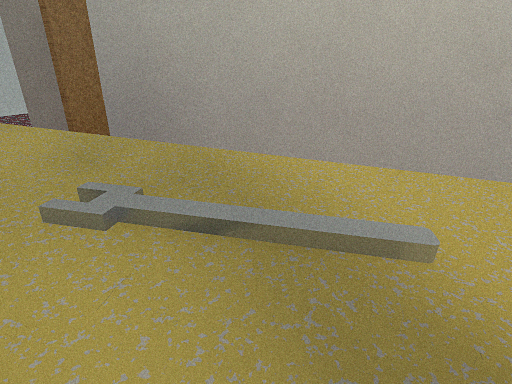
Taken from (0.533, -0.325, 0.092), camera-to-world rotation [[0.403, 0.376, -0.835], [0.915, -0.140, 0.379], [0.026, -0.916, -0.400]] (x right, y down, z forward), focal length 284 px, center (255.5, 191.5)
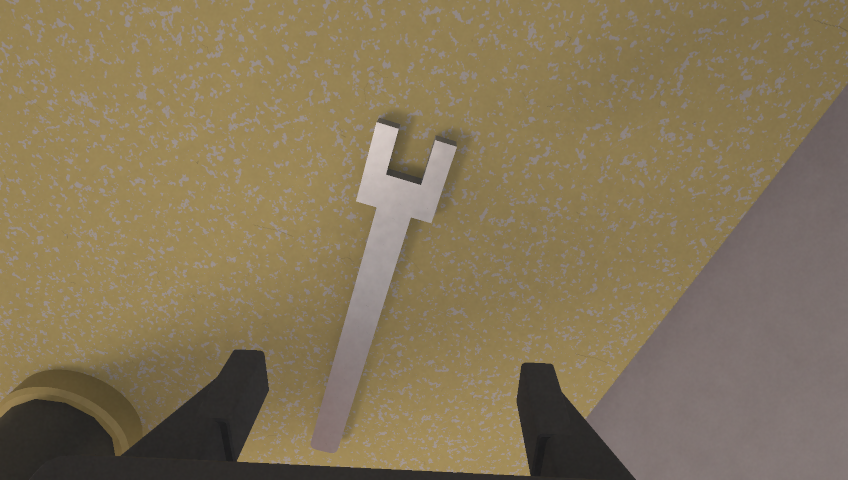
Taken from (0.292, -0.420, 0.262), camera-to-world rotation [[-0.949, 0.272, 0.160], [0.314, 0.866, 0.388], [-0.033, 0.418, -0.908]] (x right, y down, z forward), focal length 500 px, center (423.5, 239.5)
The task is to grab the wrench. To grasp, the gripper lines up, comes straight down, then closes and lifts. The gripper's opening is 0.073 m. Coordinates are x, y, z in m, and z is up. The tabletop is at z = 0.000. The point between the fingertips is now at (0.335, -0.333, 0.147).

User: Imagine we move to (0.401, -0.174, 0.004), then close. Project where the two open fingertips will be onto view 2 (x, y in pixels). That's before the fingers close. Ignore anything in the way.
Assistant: (345, 433) and (450, 438)

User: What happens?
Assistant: A finger hits the wrench on the way in.

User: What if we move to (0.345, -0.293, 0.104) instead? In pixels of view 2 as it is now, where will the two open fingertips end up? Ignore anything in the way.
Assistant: (319, 383) and (501, 391)

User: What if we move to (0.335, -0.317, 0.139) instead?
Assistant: (297, 392) and (527, 403)
